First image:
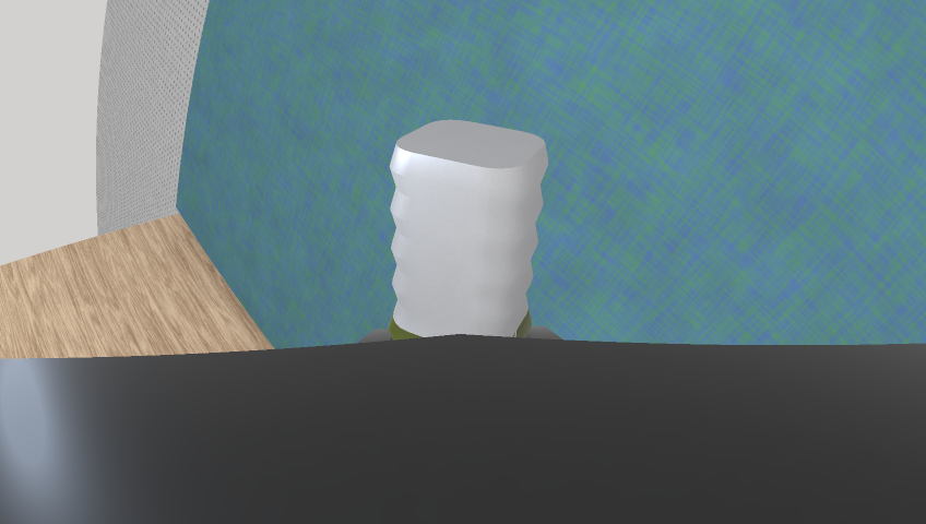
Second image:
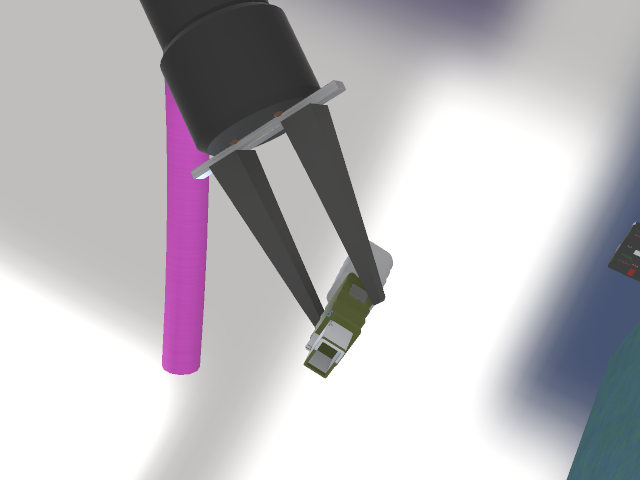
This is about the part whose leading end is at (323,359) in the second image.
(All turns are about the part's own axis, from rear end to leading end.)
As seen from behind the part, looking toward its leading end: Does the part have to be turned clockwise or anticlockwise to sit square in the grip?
anticlockwise

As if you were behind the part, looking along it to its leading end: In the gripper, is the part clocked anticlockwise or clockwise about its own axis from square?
clockwise

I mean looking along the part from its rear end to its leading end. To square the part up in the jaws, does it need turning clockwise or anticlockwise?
anticlockwise
